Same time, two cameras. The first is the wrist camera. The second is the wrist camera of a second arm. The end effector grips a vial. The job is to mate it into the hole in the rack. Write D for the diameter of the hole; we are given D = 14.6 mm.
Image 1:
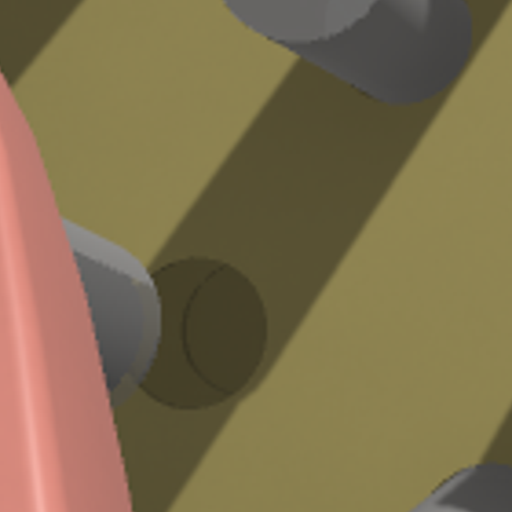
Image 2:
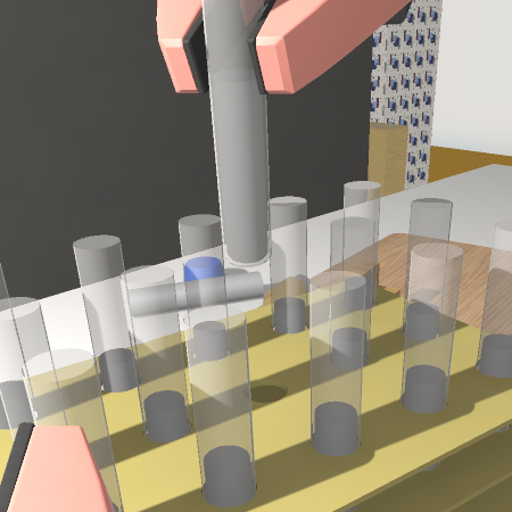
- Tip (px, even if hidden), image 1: (74, 333)
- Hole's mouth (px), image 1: (194, 332)
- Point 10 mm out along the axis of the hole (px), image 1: (165, 336)
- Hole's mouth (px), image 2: (265, 390)
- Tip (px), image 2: (248, 256)
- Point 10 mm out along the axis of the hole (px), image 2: (264, 364)
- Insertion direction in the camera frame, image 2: [0.03, 0.87, 0.49]
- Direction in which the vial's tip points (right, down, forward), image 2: [0.03, 0.78, 0.63]
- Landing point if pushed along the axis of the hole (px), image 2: (255, 391)
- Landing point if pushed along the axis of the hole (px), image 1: (226, 319)
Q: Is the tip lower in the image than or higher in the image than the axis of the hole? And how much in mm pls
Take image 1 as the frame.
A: Higher, 1 mm
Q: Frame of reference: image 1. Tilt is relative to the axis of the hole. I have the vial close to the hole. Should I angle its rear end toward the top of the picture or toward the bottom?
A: Bottom
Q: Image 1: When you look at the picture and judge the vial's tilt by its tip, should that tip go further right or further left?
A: The tip should go further left.
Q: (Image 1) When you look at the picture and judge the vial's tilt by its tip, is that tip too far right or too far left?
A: The tip is too far right.
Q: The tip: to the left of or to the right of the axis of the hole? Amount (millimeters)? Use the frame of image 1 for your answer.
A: Right, 3 mm
